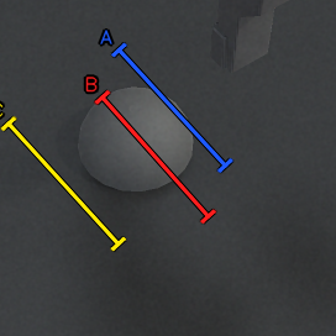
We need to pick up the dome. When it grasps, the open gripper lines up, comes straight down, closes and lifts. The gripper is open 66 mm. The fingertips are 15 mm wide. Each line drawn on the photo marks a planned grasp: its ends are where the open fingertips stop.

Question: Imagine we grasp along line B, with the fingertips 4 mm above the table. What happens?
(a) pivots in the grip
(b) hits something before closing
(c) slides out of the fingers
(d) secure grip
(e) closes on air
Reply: d
